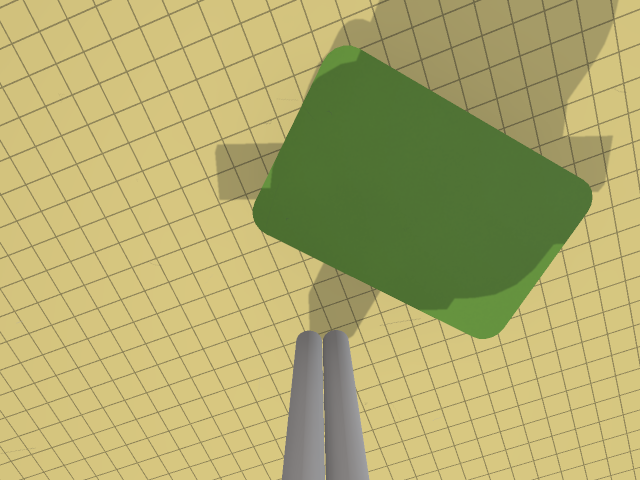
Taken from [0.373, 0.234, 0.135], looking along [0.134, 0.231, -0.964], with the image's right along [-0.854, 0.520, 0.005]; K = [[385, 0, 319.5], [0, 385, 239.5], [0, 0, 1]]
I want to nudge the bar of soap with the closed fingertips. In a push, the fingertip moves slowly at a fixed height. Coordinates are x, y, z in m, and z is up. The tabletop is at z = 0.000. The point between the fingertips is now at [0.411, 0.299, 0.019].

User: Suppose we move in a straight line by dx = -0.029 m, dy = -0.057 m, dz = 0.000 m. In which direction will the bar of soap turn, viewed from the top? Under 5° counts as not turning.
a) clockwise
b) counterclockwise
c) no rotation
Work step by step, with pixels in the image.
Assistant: The push goes from [322, 358] to [306, 168].
In the image, it goes mostly up.
The center of mass is at [411, 200]. Projected to the push's height, it's at [416, 203].
The push's line passes left of the center of mass.
Pushing up, left of the center of mass, turns it clockwise.
Answer: a

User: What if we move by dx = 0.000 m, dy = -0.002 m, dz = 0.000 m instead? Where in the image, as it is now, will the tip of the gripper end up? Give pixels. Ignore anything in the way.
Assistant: [319, 353]

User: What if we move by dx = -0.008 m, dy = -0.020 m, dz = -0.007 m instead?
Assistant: [311, 293]
